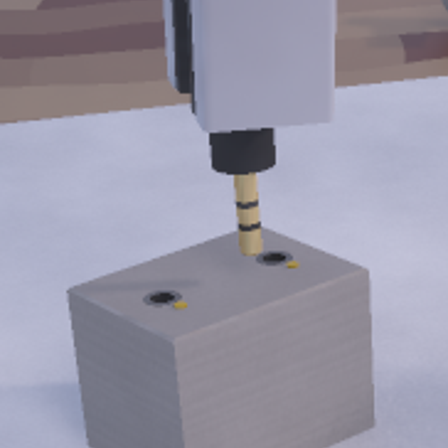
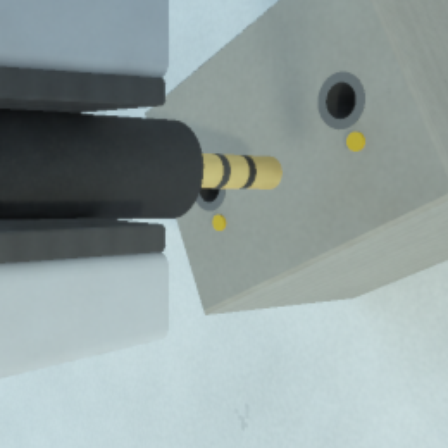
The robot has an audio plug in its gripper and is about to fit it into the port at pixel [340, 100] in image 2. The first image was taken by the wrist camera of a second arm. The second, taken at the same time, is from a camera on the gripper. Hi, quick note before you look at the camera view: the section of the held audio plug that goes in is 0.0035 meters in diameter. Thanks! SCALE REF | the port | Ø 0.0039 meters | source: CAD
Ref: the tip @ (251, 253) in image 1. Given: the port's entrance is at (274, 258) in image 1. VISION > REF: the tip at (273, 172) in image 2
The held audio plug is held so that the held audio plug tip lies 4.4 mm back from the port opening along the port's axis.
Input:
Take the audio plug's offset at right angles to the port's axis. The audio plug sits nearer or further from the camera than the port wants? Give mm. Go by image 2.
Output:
Further, 5 mm.

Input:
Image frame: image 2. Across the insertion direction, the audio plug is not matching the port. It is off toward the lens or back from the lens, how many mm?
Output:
Back from the lens, 5 mm.

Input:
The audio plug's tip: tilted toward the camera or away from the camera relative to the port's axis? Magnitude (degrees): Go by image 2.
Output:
0°

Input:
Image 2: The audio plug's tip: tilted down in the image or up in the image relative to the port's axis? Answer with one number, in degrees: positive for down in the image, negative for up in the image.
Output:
+2

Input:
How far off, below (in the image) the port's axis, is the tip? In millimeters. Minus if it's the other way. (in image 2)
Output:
+8

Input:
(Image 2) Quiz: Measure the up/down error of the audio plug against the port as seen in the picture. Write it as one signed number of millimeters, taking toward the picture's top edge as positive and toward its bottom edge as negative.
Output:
-8 mm

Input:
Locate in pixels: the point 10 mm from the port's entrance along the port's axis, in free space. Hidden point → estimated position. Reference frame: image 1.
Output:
(270, 198)

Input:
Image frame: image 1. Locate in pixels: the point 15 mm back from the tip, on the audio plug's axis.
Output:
(243, 157)

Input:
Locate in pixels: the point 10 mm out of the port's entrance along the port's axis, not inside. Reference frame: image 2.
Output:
(271, 96)

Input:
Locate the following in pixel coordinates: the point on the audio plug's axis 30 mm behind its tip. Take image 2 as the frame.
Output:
(29, 164)

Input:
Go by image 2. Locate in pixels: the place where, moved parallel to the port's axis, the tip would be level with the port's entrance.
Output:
(302, 172)

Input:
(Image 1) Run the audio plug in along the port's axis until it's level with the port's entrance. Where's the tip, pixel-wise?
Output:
(253, 280)
